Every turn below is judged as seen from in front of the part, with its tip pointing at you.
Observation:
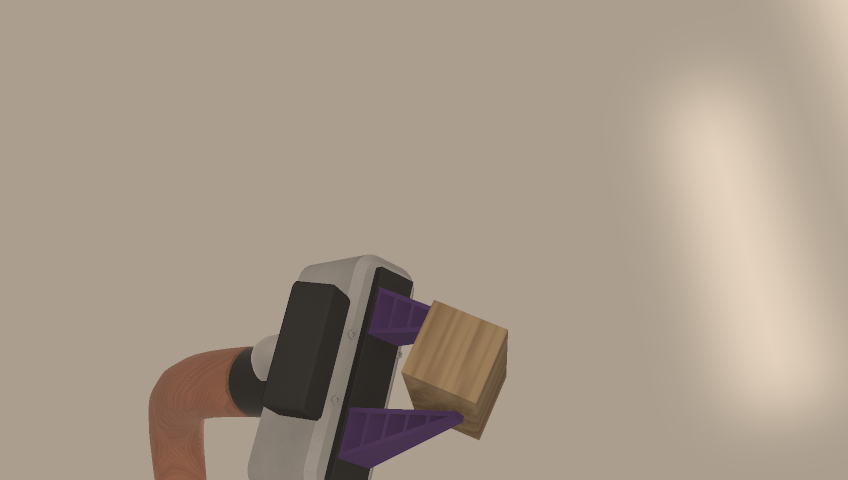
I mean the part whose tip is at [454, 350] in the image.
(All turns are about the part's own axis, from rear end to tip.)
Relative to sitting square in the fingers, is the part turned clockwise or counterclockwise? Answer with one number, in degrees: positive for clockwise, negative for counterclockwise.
12
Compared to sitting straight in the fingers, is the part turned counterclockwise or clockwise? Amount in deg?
12 deg clockwise
